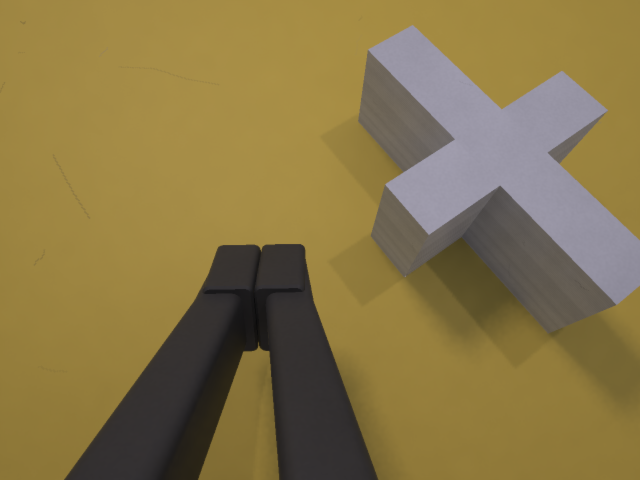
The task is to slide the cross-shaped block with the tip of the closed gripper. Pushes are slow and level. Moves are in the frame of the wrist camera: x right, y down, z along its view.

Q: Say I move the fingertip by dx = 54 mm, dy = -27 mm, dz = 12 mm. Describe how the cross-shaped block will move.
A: It slides along with almost no turn.
